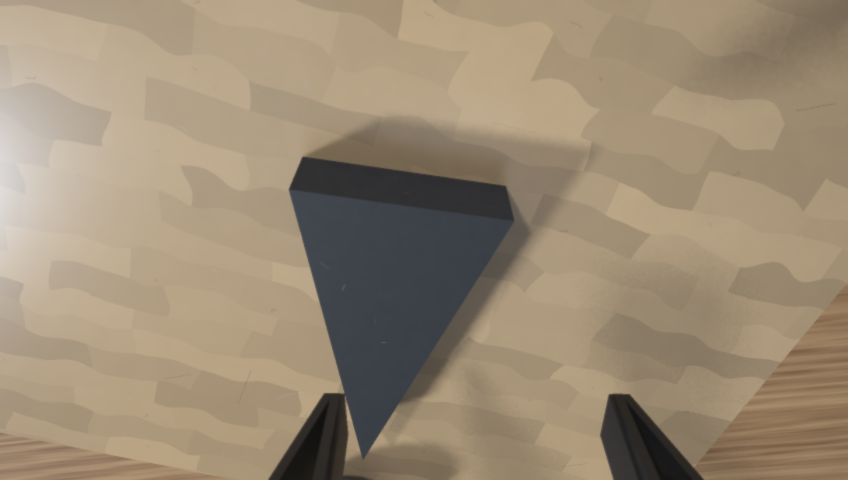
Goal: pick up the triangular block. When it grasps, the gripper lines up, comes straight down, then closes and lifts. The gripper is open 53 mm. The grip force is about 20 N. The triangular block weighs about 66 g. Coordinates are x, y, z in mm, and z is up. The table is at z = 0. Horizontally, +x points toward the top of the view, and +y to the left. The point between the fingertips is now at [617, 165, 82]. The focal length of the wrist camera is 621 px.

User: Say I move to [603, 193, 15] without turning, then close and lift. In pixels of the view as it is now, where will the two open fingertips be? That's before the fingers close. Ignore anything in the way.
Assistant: [285, 281] and [456, 281]

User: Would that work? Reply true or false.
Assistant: false

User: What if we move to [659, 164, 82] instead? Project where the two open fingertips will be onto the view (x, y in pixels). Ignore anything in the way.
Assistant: [336, 242] and [646, 242]

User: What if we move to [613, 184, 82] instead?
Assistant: [256, 425] and [509, 426]
